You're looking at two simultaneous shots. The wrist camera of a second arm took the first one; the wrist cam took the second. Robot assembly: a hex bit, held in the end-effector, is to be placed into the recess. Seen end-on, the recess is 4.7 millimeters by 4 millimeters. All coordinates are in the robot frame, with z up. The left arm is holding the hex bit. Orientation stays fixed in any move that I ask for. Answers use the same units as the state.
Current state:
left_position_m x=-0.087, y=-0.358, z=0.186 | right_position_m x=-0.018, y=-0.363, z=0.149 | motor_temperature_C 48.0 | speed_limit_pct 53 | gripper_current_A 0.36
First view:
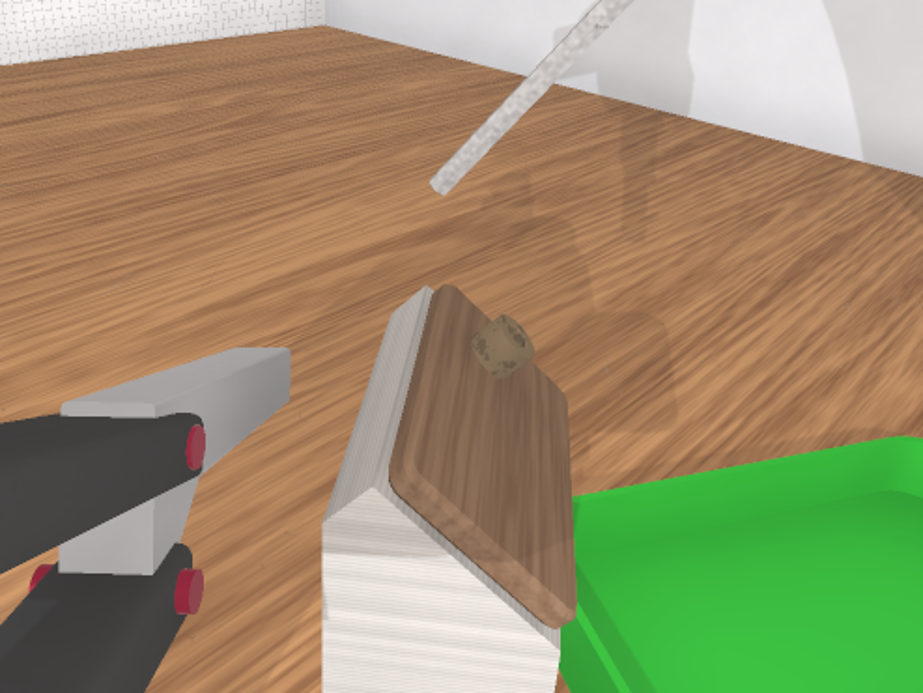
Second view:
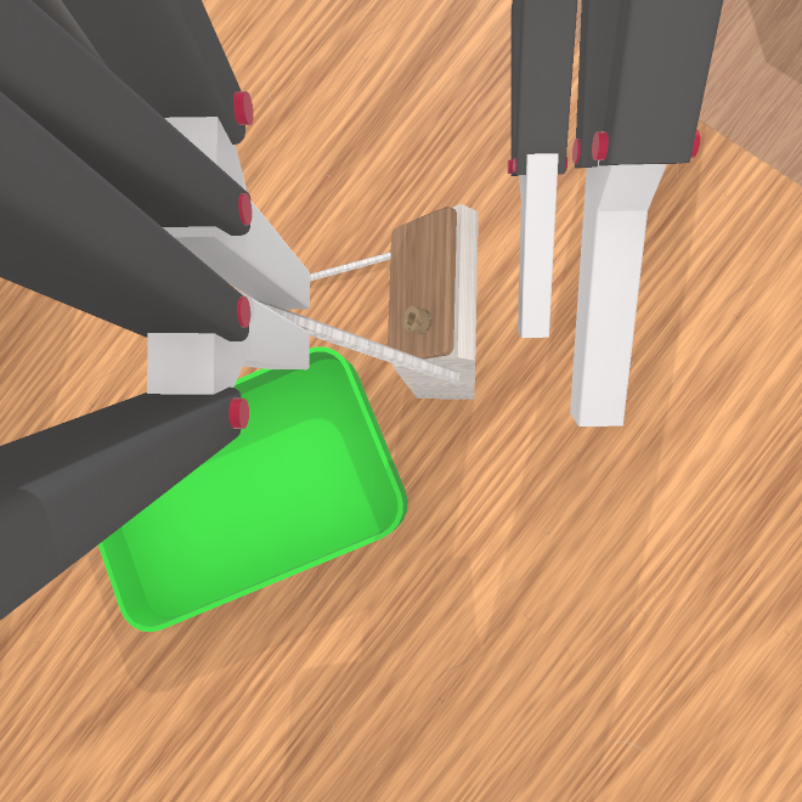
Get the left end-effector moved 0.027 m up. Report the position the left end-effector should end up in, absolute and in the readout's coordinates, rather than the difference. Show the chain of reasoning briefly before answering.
Now at x=-0.087, y=-0.358, z=0.186
Move by x=0.000, y=0.000, z=0.027
x: -0.087 + 0.000 = -0.087
y: -0.358 + 0.000 = -0.358
z: 0.186 + 0.027 = 0.213
Final answer: x=-0.087, y=-0.358, z=0.213
